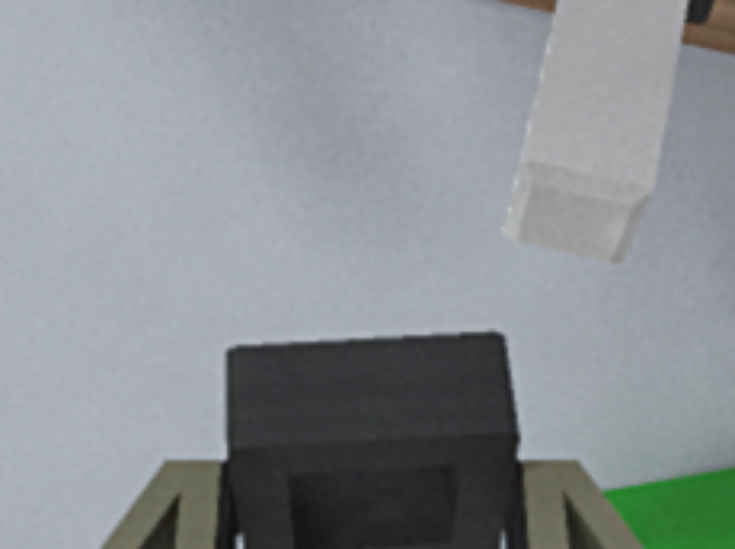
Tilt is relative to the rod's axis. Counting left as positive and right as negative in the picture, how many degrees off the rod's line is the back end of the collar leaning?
-17°
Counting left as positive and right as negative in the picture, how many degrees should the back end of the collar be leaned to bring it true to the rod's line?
17°
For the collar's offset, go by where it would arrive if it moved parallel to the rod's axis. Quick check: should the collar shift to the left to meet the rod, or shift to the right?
It should shift to the right.
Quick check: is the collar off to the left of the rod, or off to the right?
It's off to the left.
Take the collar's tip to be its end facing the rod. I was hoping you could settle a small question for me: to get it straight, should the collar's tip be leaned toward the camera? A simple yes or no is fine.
Yes
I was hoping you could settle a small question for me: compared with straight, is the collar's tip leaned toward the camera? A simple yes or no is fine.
No
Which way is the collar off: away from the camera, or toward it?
toward
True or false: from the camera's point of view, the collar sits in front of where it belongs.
True
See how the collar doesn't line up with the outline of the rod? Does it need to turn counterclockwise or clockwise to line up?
clockwise
